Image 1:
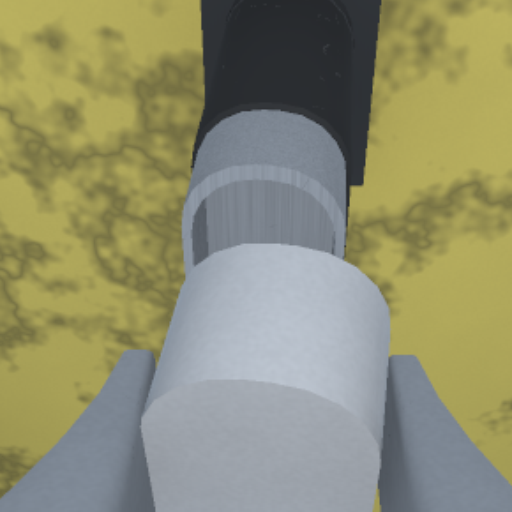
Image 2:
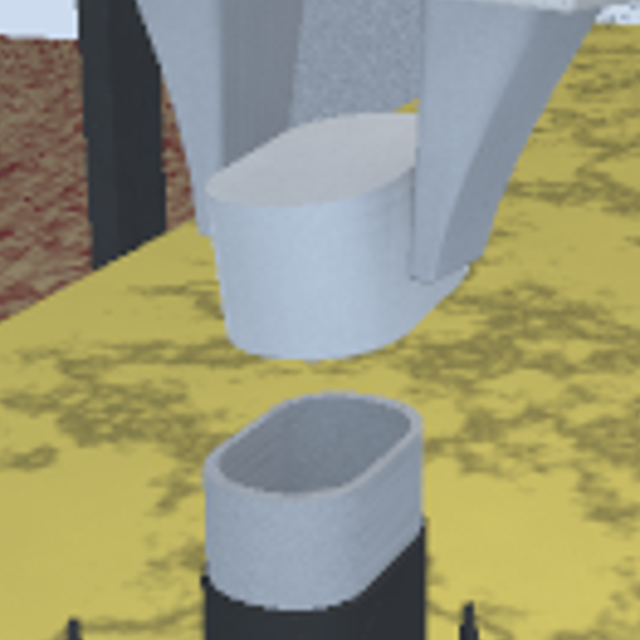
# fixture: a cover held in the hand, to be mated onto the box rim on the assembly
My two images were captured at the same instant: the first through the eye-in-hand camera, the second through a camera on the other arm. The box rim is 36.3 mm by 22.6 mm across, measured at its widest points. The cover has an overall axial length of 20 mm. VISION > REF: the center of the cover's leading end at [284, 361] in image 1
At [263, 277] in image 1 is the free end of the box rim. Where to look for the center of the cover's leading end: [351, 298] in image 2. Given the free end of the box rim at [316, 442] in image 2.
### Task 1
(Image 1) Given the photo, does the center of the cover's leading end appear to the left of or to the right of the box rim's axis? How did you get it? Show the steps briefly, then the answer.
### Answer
Leading end at [284, 361], box rim at [263, 277]
Gap along the axis ≈ 20.1 mm
Pushed straight on, it lands at [292, 265]
Its miss has a component of 27.7 px to the right
Scale that way ≈ 7.0 px/mm
Offset = 27.7 / 7.0 = 4.0 mm
Final answer: Right

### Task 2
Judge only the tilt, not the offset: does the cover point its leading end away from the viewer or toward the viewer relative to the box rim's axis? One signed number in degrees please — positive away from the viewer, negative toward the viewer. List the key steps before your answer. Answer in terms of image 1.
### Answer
If it were straight, the cover would be seen about 43° from end-on
It's seen about 49° from end-on
Its rear end leans 49 - 43 = 6° away from the viewer, so its leading end points toward the viewer
Final answer: -6

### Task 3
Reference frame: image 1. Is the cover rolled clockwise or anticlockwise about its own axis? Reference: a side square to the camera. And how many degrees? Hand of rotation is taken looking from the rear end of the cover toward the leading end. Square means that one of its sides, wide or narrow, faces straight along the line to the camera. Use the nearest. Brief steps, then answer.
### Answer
Across its leading end, its midline runs from [185, 351] to [383, 372]
Square to the camera, that would run from [184, 344] to [382, 379]
So it's rolled about 6° anticlockwise
Final answer: Anticlockwise, 6°

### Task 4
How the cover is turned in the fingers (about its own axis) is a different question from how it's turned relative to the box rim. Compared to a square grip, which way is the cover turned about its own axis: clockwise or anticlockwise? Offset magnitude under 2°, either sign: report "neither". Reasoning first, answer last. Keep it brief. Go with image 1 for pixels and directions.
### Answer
Across its leading end, its midline runs from [185, 351] to [383, 372]
Square in the fingers, that would run from [185, 350] to [383, 373]
So it's rolled about 1° anticlockwise
Final answer: neither

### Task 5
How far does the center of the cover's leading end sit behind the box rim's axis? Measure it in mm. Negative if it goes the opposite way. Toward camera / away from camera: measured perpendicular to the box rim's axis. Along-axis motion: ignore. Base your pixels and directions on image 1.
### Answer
-2.8
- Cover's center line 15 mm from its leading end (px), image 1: [266, 459]
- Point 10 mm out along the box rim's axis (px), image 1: [257, 322]
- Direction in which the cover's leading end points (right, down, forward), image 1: [0.11, -0.77, 0.63]
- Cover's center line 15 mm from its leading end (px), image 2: [337, 190]
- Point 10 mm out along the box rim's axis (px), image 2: [315, 372]
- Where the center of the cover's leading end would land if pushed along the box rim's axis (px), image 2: [352, 440]
